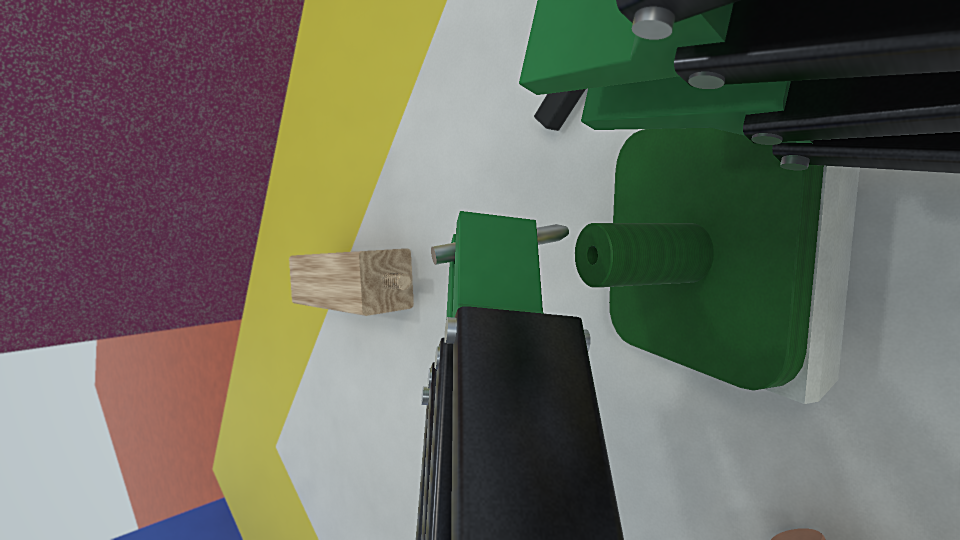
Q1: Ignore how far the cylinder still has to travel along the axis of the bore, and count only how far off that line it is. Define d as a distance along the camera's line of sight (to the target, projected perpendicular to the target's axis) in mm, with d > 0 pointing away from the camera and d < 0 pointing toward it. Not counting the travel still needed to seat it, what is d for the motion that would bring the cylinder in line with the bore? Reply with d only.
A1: -3.6
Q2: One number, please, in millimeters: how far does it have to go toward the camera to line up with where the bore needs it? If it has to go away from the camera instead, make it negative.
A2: +3.6 mm
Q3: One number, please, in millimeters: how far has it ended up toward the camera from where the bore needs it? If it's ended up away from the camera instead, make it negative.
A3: -3.6 mm
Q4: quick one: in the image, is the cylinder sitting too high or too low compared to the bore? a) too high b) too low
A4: a
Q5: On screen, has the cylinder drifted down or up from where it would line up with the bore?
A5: Up
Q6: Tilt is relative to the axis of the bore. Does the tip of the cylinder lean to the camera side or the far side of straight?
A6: It leans to the camera side, by 3.7°.
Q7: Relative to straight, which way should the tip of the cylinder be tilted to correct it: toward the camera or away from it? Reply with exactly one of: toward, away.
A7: away
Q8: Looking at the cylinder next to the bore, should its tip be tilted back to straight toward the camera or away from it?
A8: Its tip should be tilted back away from the camera.
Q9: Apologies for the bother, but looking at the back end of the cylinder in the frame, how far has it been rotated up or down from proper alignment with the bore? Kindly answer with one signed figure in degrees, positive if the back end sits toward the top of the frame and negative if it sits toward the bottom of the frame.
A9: -9.1°
